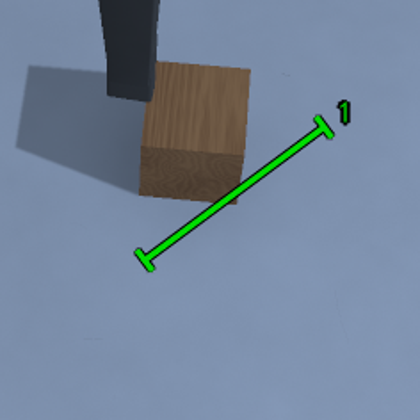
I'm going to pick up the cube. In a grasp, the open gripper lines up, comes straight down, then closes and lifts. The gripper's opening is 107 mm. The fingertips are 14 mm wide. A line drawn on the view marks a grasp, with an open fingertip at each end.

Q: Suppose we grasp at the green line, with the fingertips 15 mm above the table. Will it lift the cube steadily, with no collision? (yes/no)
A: no
